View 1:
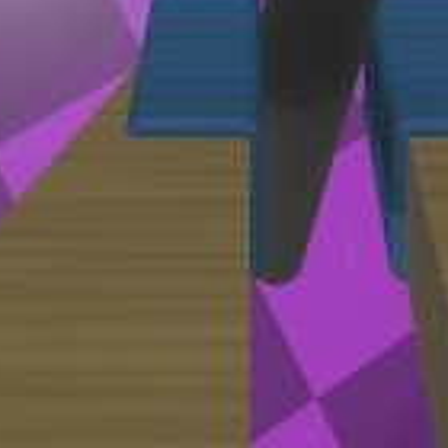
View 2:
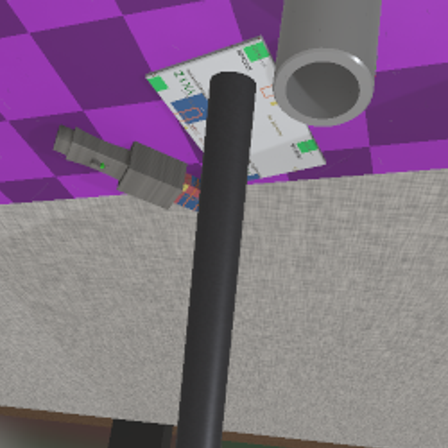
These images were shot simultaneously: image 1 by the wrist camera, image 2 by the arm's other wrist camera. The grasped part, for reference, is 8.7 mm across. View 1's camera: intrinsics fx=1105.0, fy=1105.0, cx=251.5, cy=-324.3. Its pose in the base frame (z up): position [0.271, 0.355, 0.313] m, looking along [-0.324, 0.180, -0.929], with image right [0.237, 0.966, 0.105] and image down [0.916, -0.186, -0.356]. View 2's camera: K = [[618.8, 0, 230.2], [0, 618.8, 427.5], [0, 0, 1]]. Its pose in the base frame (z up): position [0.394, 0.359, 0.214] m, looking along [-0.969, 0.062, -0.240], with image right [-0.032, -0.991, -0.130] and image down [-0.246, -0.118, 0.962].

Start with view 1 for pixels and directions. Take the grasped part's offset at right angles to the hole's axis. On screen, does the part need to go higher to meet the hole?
No

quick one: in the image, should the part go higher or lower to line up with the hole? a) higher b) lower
b

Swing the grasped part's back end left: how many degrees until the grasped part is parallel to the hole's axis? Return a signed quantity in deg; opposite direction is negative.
-5

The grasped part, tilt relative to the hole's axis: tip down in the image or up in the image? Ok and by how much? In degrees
Down, 16°

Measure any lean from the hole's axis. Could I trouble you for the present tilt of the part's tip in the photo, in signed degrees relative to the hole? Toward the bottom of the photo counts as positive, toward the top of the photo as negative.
+16°
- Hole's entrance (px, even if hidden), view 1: [165, 264]
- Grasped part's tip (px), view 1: [275, 253]
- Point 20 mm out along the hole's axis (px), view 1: [169, 284]
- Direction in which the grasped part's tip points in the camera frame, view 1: [-0.02, 0.60, 0.80]
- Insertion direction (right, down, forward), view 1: [-0.10, 0.36, 0.93]
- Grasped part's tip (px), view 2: [233, 83]
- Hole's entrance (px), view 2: [322, 91]
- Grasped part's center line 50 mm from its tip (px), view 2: [207, 351]
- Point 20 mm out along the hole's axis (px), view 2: [311, 183]
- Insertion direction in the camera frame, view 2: [0.13, -0.96, 0.24]
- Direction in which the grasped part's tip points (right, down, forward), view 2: [0.10, -0.99, -0.05]
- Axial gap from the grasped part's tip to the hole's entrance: 2 mm
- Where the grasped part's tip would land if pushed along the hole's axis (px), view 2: [234, 73]
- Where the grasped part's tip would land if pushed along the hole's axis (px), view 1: [273, 252]

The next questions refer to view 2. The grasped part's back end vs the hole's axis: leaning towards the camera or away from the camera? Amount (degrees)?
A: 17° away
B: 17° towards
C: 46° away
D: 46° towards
A

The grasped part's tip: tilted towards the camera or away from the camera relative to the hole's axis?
Towards
